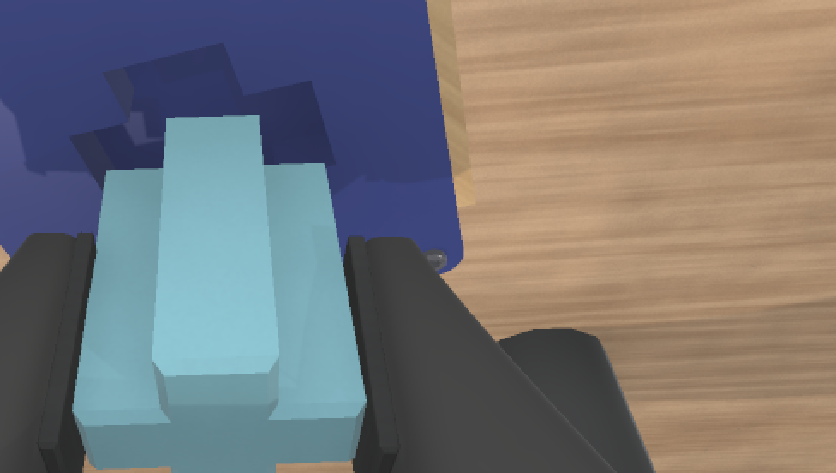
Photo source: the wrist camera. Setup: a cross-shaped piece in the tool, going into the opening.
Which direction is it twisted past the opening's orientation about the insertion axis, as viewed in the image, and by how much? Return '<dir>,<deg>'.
clockwise,15
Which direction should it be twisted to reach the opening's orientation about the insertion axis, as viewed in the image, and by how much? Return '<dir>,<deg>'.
counterclockwise,15
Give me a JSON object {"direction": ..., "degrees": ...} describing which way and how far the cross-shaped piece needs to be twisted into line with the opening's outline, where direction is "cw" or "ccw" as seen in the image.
{"direction": "ccw", "degrees": 15}
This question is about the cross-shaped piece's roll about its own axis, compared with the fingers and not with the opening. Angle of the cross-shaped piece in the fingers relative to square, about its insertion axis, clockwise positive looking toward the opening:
-2°
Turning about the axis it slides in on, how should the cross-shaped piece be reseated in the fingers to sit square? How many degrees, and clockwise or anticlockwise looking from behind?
2 degrees clockwise
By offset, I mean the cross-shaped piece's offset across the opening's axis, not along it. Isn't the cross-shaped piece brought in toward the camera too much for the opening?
No
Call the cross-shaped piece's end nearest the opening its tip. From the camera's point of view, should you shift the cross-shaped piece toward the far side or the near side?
The near side
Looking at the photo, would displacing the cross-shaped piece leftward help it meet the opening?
Yes
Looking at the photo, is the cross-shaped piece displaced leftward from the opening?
No
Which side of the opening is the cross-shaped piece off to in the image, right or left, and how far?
Right, 2.1 mm
